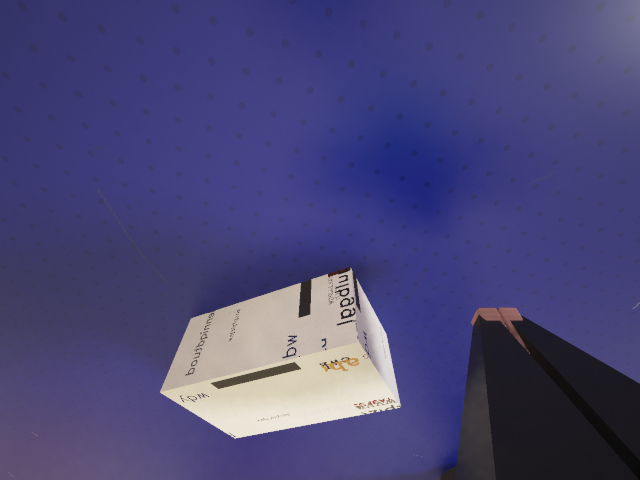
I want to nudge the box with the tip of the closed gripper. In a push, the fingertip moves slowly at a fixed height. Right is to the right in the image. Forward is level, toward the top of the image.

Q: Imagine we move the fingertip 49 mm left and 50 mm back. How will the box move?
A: It slides, and turns clockwise by about 25° (seen from above).

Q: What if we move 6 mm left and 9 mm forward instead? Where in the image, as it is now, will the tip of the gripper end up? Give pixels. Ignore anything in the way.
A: (483, 294)
